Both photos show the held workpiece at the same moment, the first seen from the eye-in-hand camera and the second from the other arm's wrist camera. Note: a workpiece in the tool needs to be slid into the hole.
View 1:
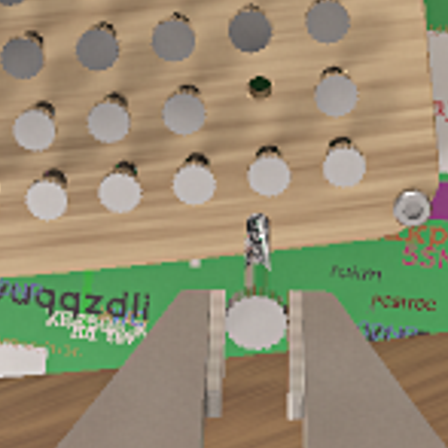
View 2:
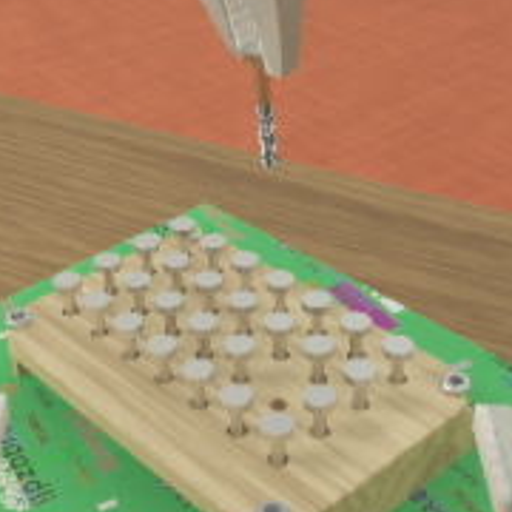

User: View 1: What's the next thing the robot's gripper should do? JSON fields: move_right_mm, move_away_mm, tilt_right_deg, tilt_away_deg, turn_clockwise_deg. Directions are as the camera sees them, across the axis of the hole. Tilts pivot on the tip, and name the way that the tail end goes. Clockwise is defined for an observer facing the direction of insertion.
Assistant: {"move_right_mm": 0.3, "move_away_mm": 0.0, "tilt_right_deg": 0, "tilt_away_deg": -4, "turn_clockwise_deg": 0}
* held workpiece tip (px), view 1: x=258, y=222
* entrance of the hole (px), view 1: x=260, y=88
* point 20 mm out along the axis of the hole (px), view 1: x=260, y=125
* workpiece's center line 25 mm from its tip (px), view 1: x=256, y=319
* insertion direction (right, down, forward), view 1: [0.03, -0.20, 0.98]
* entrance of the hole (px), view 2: x=279, y=403
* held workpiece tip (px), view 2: x=270, y=165
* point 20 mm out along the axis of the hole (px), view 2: x=276, y=329
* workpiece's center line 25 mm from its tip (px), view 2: x=259, y=51
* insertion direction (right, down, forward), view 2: [0.06, 0.90, 0.43]
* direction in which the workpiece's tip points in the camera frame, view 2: [0.11, 0.88, 0.45]
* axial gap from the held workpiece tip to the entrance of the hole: 60 mm
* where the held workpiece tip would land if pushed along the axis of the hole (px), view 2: x=278, y=403
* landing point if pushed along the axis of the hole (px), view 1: x=258, y=88
